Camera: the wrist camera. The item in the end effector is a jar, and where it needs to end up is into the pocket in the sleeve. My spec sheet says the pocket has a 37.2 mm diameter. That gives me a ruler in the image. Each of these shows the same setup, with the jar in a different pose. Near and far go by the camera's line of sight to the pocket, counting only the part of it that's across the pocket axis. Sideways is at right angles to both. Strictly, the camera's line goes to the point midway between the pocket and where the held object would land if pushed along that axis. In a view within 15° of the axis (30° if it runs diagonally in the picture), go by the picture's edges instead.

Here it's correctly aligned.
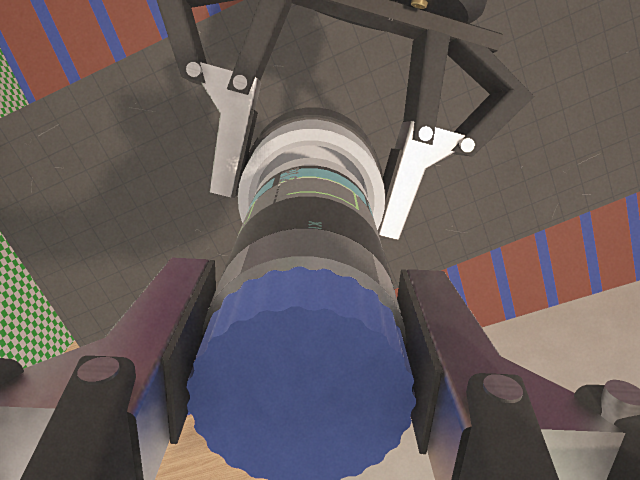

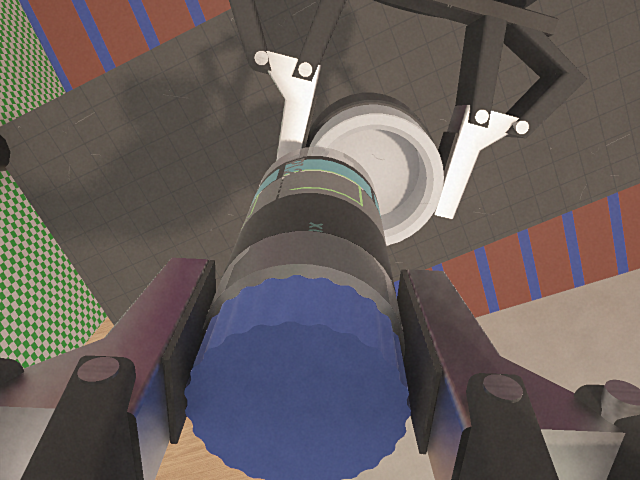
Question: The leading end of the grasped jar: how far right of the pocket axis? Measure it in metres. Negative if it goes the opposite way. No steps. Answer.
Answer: -0.0186
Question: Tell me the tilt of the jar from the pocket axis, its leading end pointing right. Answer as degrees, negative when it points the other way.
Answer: 1.2
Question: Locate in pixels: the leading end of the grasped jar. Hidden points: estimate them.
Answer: (317, 202)
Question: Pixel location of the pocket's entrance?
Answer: (373, 184)
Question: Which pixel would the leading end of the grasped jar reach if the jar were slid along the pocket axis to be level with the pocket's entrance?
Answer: (318, 181)

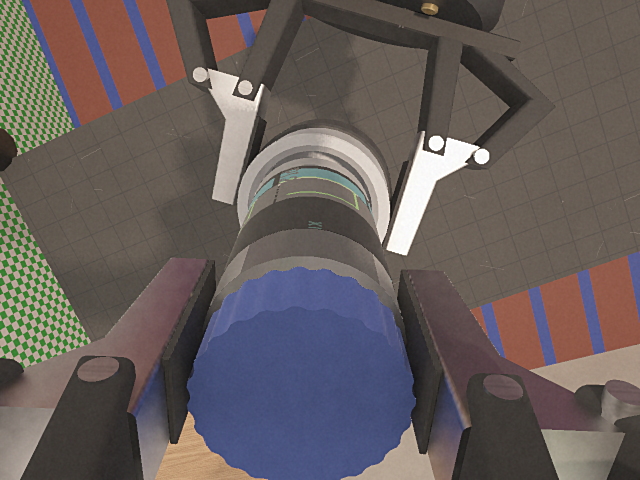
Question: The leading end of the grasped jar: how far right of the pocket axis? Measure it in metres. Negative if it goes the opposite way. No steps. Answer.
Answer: -0.0001
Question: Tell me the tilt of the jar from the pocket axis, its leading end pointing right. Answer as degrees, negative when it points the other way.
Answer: -7.1
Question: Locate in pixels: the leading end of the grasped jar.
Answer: (310, 214)
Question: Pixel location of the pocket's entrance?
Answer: (312, 211)
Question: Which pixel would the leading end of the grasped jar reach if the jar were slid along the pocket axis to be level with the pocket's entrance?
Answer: (311, 211)
